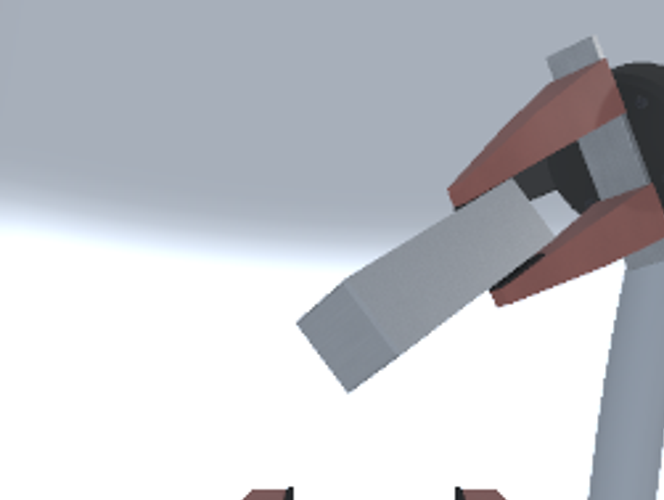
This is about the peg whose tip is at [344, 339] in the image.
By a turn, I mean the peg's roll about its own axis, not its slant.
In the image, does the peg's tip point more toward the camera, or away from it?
Toward
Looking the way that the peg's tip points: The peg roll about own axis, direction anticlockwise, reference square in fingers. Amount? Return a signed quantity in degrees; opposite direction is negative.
-16
